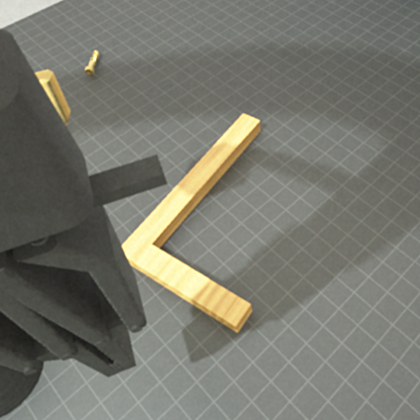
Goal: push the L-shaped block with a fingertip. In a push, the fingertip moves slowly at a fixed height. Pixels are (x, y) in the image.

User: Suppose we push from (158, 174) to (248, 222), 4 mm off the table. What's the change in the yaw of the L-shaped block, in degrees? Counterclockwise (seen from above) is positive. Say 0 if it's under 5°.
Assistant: -39

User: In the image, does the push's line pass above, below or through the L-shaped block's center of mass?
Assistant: Above it

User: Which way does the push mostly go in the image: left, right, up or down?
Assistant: right
